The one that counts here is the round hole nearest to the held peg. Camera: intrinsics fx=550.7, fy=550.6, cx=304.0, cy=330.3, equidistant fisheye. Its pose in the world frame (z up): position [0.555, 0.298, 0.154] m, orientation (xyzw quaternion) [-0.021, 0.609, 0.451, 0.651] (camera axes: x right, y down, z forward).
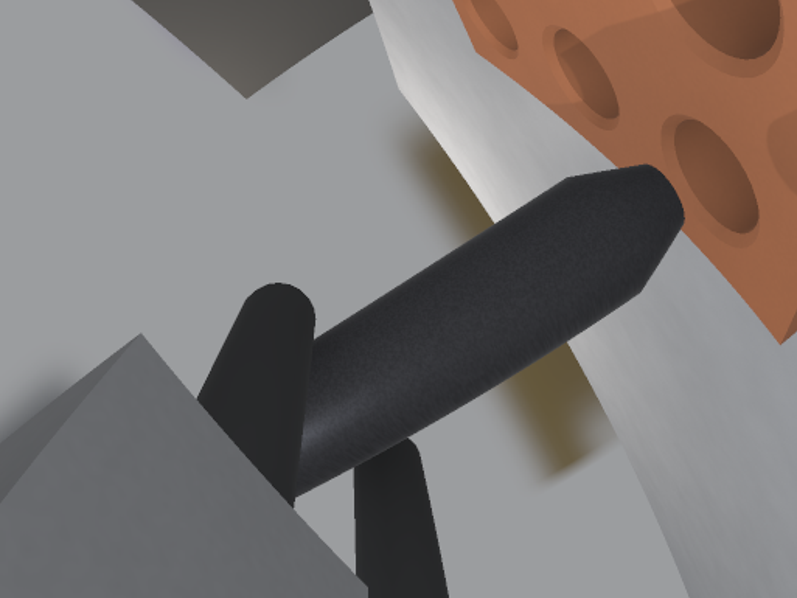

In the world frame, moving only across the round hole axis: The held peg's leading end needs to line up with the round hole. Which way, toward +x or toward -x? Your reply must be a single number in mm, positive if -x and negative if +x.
-0.2

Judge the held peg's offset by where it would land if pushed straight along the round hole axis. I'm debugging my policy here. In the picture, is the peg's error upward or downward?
Upward

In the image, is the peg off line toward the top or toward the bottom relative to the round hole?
Toward the top

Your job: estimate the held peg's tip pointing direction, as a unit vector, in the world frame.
[0.00, 0.00, -1.00]

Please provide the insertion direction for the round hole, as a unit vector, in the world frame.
[0.00, 0.00, -1.00]

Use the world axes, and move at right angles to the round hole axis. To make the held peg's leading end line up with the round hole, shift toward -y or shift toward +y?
+y

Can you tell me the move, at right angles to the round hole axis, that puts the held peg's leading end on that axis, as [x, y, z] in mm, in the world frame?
[0.2, 3.8, 0.0]

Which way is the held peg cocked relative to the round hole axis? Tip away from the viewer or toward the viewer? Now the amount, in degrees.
0 deg

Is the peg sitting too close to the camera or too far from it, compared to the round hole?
Too close

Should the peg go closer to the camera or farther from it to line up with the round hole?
Farther
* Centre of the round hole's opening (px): (708, 182)
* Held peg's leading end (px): (661, 196)
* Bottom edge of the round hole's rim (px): (741, 238)
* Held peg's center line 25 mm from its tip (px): (540, 276)
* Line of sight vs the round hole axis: 61 deg
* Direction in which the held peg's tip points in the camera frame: [0.81, -0.52, -0.26]
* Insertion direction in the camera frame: [0.81, -0.52, -0.26]
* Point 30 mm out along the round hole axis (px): (574, 273)

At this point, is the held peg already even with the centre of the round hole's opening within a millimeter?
No
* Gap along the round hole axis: 10.6 mm
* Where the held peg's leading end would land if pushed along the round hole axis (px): (706, 165)
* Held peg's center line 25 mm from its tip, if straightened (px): (540, 276)
